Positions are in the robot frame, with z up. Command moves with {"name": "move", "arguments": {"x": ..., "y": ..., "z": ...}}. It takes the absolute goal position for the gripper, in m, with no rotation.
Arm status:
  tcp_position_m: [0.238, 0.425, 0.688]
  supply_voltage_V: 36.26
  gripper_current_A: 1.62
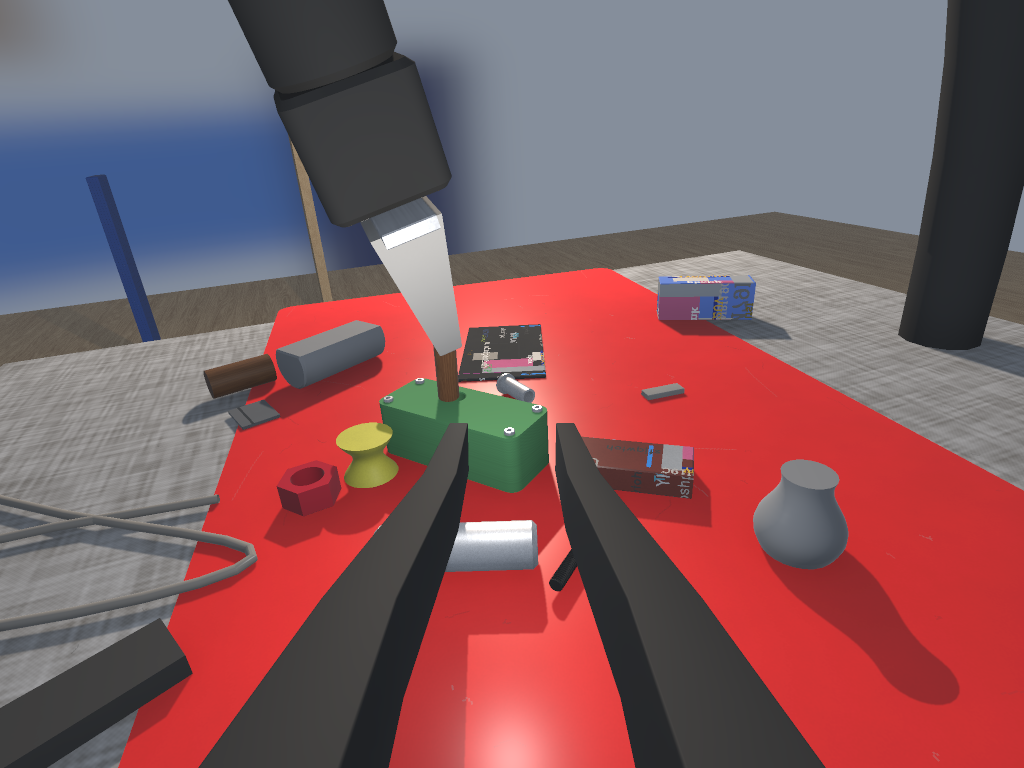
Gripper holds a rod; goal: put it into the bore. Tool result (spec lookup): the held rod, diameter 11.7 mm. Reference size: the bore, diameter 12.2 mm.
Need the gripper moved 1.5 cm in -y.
{"name": "move", "arguments": {"x": 0.238, "y": 0.410, "z": 0.688}}
